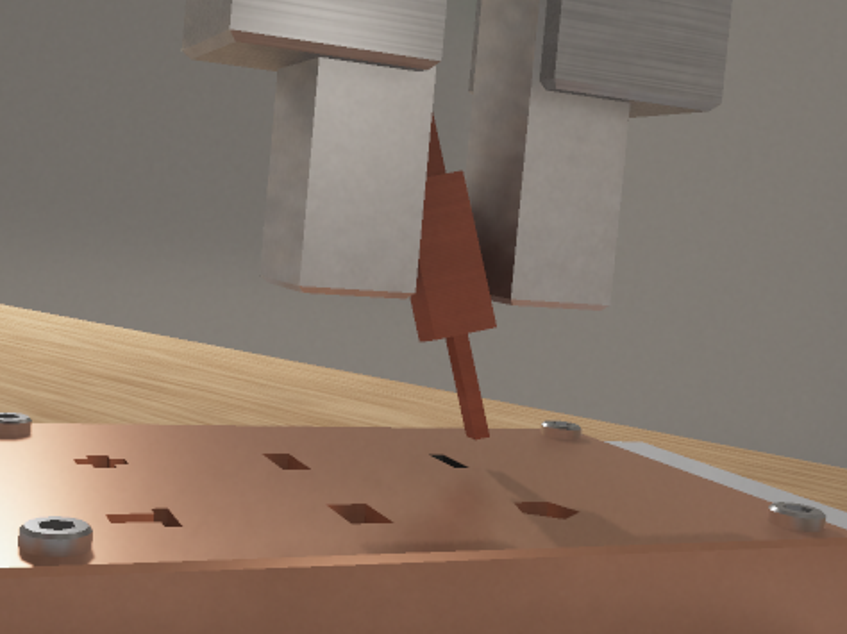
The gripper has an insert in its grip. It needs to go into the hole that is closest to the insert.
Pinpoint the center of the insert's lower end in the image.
[477, 436]
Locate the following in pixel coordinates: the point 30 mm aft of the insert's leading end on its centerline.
[426, 197]
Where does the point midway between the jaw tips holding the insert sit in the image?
[435, 296]
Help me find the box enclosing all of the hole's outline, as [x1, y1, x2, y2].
[429, 454, 469, 467]
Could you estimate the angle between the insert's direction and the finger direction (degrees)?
18°
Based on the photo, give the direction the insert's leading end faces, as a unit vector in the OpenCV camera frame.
[0.20, 0.98, -0.07]
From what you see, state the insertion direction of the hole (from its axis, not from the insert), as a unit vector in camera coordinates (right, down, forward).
[-0.09, 1.00, 0.04]
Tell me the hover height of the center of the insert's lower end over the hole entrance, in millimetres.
4 mm
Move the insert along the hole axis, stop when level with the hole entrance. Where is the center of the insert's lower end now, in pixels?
[475, 465]
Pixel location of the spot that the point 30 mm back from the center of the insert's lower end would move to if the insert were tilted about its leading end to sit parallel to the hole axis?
[500, 190]
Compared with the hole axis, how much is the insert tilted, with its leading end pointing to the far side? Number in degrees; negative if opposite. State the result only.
-4
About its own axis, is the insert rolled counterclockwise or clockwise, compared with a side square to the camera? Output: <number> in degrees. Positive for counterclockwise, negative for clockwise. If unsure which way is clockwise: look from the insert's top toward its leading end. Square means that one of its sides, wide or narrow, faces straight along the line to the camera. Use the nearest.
9
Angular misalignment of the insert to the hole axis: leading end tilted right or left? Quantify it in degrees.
Right, 17°
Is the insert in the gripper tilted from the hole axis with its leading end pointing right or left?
Right
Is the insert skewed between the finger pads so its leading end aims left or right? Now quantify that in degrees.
Right, 13°
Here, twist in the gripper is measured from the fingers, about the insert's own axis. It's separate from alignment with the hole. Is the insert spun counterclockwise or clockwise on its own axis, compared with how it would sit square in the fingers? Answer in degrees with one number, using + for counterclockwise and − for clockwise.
-19
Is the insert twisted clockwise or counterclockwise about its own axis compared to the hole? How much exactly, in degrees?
Clockwise, 18°
